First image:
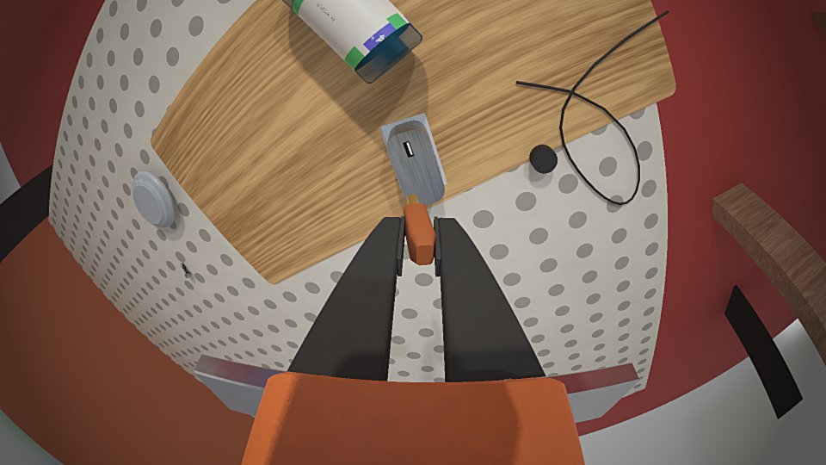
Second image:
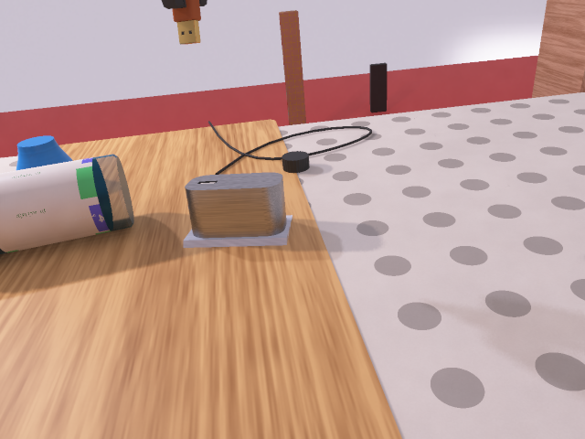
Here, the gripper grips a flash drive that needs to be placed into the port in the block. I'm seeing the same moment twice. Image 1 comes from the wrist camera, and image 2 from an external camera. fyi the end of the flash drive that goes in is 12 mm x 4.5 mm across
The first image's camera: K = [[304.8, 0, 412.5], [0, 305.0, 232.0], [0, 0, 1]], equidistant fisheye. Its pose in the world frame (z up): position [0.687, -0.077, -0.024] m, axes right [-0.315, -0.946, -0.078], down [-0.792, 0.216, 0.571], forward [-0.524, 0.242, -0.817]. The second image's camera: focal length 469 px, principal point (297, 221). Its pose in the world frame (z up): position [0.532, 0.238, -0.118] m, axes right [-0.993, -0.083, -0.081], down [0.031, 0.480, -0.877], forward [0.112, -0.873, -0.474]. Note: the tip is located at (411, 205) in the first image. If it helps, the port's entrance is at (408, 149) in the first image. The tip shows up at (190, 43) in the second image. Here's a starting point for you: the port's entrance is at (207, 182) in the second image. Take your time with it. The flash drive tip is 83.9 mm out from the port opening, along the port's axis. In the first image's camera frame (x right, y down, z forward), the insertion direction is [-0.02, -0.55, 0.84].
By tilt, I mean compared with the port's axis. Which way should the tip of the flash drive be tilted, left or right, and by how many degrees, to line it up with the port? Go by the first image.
Right, 6 degrees

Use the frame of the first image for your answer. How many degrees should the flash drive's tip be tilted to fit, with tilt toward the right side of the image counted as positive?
6°

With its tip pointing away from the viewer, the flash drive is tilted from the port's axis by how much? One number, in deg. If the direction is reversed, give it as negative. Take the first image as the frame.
2

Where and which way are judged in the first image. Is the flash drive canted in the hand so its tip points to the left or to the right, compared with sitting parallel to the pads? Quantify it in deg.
left, 8°

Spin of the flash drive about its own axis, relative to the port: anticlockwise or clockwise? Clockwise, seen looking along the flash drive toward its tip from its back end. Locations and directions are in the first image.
clockwise

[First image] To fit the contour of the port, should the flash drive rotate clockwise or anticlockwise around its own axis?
anticlockwise

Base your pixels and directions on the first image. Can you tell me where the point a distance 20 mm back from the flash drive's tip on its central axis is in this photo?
(417, 226)

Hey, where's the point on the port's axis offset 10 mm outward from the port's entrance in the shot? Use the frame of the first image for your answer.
(408, 153)

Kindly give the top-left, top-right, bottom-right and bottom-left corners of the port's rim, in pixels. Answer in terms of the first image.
(402, 142), (408, 140), (414, 155), (408, 157)

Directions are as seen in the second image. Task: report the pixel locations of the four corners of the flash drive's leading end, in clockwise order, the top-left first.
(179, 44), (196, 42), (201, 42), (184, 44)

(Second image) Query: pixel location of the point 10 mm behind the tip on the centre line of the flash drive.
(188, 24)

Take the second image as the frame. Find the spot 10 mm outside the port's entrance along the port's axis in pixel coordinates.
(205, 167)

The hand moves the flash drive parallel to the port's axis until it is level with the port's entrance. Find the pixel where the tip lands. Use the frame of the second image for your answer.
(210, 181)

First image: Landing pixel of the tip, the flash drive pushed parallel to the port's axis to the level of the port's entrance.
(410, 151)
